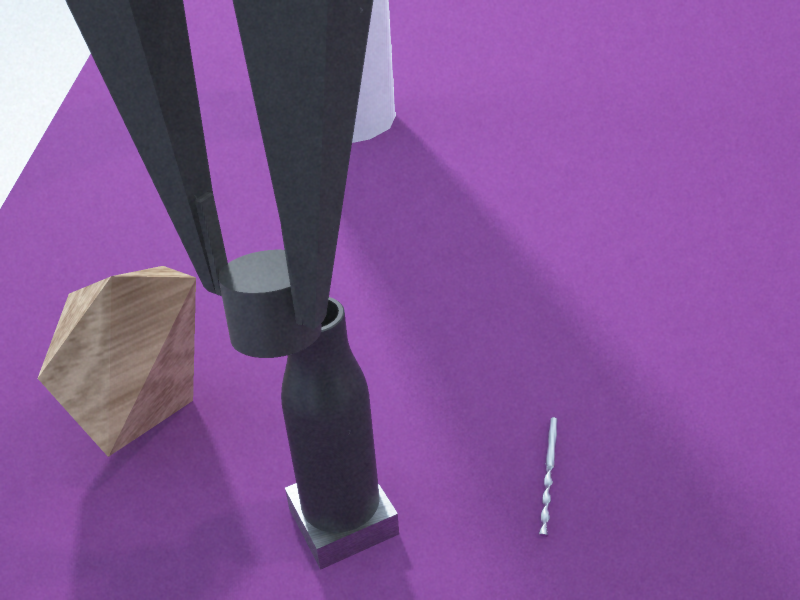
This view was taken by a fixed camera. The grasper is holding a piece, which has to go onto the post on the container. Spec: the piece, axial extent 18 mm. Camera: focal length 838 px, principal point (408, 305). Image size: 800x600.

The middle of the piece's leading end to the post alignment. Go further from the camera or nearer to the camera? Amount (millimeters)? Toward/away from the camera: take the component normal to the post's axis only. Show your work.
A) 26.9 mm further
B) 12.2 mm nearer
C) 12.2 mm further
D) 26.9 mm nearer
Lower end at (276, 334), post at (313, 313)
Gap along the axis ≈ 4.4 mm
Pushed straight on, it lands at (278, 347)
Its miss has a component of 28.4 px nearer to the camera
Scale that way ≈ 2.32 px/mm
Offset = 28.4 / 2.32 = 12.2 mm
So: C

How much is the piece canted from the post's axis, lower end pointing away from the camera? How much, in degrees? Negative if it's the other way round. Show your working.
If it were straight, the piece would be seen about 52° from end-on
It's seen about 60° from end-on
Its back end leans 60 - 52 = 8° further from the camera, so its lower end points nearer to the camera
So: -8

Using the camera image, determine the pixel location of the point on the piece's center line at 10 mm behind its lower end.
(270, 299)

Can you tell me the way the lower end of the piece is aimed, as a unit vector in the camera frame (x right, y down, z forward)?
[0.06, 0.87, 0.49]
